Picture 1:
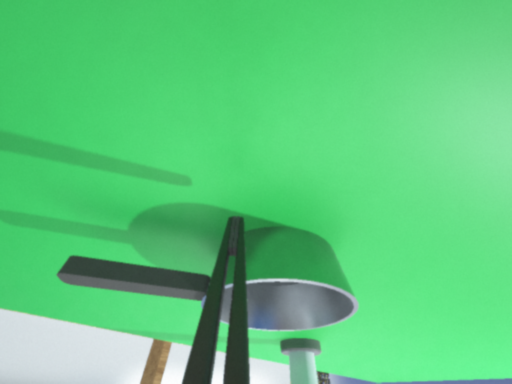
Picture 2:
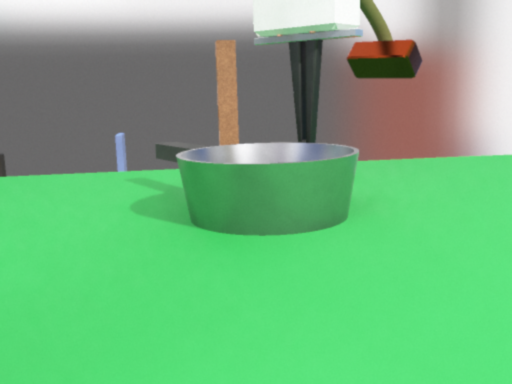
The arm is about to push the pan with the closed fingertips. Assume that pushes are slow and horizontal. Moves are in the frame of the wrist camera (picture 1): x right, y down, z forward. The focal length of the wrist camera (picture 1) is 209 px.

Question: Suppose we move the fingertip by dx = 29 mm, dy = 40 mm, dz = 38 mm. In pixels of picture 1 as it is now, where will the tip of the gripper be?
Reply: (276, 263)

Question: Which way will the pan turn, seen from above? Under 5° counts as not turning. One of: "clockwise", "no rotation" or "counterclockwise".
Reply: clockwise

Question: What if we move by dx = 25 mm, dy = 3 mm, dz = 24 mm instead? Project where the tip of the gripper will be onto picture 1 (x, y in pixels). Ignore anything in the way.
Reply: (272, 219)

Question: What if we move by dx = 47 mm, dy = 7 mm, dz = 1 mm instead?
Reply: (311, 231)
